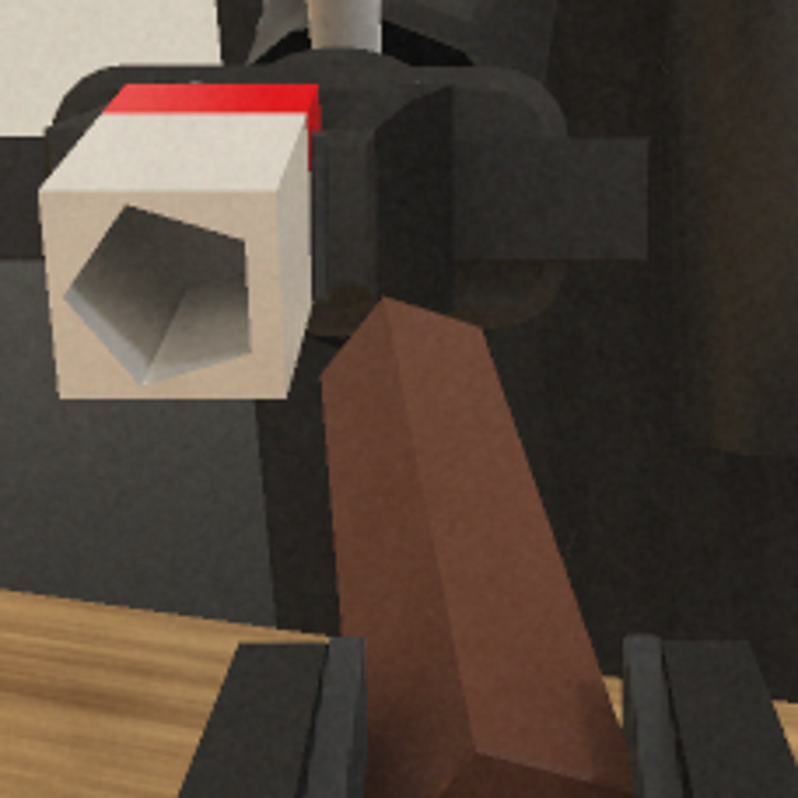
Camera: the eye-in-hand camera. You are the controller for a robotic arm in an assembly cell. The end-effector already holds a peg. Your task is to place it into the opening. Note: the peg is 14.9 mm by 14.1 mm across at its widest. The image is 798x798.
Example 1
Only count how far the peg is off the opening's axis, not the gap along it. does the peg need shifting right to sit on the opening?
no

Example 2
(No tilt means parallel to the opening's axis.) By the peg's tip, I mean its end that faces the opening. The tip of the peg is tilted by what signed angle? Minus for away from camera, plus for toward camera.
-4.2°

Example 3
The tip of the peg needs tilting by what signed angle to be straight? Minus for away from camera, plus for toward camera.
+4.2°

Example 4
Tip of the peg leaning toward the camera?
No

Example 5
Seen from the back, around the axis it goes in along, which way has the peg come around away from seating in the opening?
Clockwise

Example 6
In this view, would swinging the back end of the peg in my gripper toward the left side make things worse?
No

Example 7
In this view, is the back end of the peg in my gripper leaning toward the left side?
No

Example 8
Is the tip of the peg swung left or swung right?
It's swung left.
